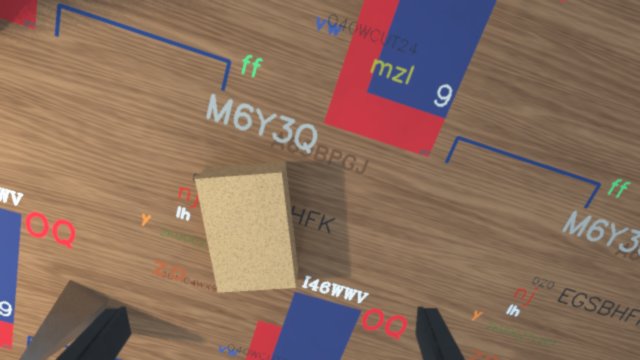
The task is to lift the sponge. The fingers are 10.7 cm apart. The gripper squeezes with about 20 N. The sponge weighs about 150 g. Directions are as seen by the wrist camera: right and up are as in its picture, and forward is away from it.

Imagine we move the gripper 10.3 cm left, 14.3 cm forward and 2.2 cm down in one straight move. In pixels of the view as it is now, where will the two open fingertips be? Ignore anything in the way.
(83, 280) and (227, 280)

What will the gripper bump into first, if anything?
Nothing

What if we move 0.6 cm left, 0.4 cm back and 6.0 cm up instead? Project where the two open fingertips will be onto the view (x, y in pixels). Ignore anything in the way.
(108, 158) and (401, 155)

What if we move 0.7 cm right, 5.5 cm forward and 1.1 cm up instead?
(194, 260) and (403, 259)
